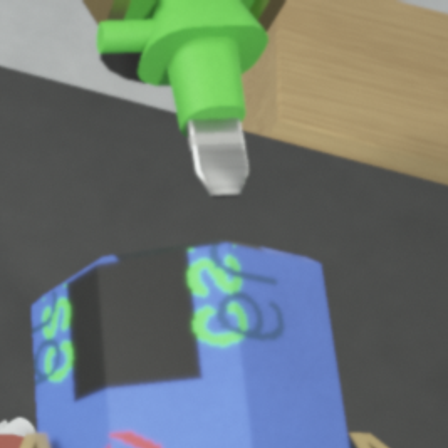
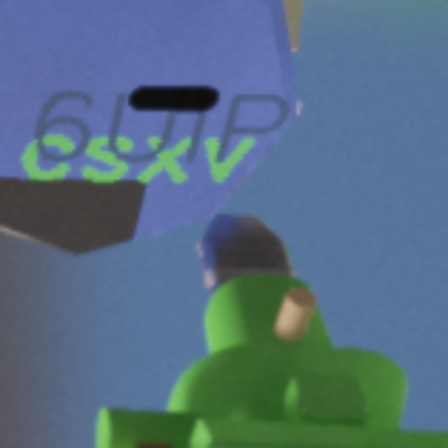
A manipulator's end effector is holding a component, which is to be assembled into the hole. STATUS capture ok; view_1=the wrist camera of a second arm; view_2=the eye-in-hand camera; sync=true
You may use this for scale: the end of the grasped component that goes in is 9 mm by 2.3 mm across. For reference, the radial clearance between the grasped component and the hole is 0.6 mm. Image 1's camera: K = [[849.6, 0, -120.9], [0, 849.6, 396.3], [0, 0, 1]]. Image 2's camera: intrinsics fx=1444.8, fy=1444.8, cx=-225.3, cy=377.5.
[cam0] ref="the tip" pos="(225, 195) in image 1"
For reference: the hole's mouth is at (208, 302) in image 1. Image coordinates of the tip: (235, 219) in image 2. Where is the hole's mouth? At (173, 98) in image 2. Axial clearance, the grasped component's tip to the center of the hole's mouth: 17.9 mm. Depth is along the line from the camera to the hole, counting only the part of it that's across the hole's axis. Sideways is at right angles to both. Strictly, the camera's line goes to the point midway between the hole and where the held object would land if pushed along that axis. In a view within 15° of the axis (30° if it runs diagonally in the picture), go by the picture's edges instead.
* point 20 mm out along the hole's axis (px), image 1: (195, 192)
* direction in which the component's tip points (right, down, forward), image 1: [0.04, 0.96, -0.27]
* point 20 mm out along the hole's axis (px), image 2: (209, 212)
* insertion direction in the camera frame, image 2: [0.01, -0.72, 0.70]
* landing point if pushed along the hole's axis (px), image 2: (202, 118)
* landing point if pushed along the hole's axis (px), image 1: (237, 296)
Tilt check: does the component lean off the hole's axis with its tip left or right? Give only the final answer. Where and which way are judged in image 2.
right
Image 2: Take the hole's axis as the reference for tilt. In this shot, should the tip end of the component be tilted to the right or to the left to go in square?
It should be tilted to the left.
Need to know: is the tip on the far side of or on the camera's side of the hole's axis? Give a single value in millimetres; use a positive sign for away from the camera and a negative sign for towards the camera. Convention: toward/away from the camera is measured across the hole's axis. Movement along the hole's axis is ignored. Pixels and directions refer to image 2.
4.0
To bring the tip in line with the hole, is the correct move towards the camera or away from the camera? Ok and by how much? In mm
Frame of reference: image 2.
towards, 4.0 mm
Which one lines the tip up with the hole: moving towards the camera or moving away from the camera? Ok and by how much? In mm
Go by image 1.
away, 0.8 mm
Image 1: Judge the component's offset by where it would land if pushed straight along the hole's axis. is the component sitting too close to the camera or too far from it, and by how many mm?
too close to the camera, 0.8 mm
